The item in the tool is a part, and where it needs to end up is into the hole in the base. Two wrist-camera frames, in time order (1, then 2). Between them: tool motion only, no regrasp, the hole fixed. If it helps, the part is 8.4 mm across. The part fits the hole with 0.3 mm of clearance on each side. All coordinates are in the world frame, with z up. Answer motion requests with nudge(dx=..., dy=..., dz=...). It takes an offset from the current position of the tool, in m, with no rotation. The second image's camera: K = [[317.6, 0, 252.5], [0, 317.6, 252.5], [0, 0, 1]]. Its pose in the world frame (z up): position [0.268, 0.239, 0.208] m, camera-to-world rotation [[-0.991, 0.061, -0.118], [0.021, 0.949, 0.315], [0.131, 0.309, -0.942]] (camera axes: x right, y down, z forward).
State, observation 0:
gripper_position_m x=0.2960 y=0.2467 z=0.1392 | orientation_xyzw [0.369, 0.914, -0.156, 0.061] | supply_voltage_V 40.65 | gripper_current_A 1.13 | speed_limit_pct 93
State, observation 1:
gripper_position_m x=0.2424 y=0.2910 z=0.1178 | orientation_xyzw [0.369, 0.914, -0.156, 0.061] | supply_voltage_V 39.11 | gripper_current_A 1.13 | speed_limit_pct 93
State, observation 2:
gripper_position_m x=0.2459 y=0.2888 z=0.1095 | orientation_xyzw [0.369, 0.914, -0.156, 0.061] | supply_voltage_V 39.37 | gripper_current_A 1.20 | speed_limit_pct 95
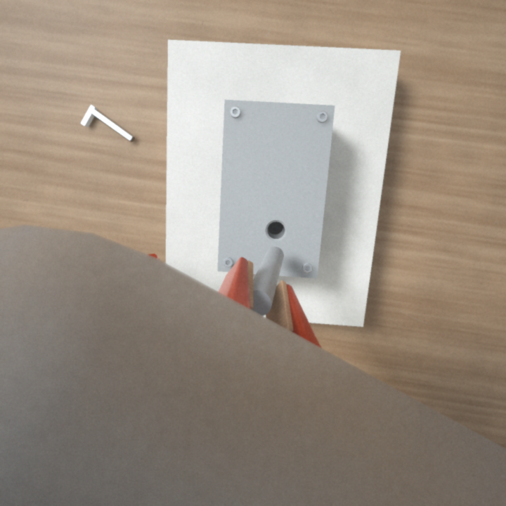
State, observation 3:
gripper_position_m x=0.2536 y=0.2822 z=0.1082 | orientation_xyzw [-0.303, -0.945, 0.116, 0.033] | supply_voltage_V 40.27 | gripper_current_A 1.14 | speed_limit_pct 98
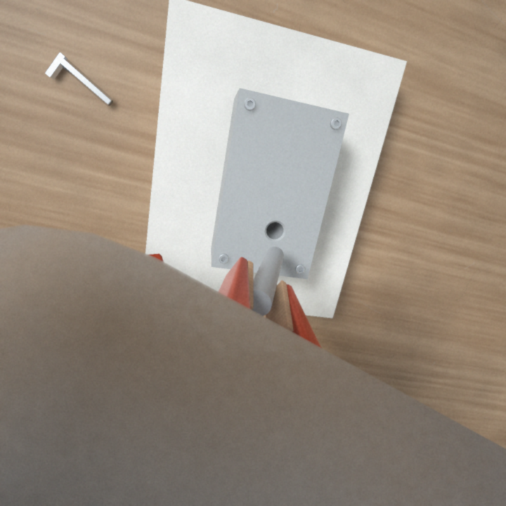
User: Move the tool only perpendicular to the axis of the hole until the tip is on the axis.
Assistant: nudge(dx=-0.0030, dy=-0.0079, dz=0.0000)
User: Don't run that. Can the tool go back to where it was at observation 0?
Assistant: nudge(dx=0.0424, dy=-0.0355, dz=0.0310)
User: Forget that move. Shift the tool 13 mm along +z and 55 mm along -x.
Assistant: nudge(dx=-0.0550, dy=0.0000, dz=0.0130)
